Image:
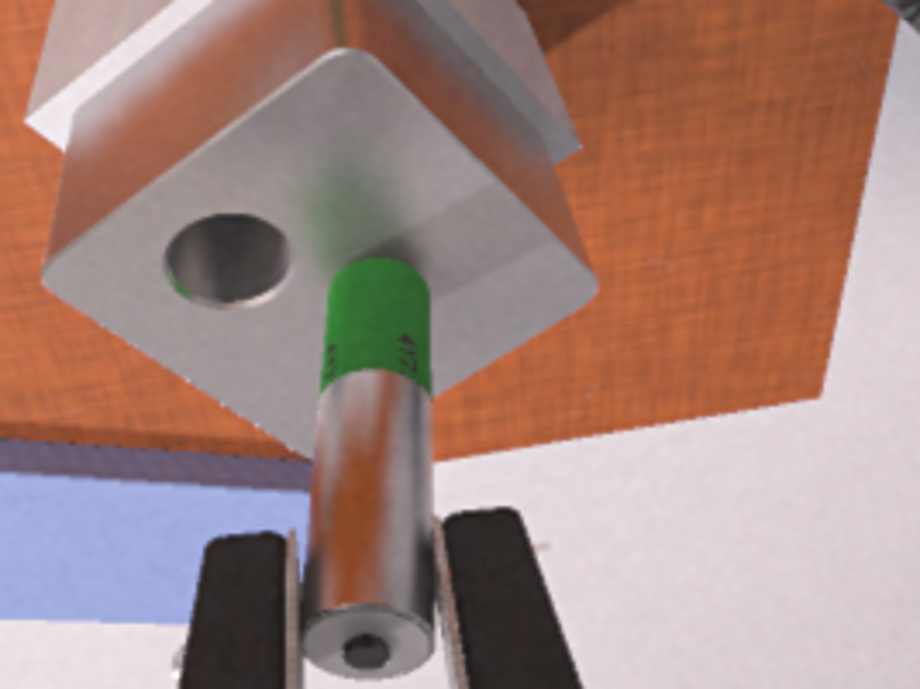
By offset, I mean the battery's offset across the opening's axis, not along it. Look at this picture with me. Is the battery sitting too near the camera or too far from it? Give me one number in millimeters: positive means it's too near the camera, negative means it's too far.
-7.7 mm
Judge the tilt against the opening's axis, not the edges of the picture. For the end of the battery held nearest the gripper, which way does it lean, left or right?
left
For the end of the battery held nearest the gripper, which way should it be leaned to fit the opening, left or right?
right
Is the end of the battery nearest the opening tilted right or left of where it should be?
right
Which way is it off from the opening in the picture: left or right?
Right
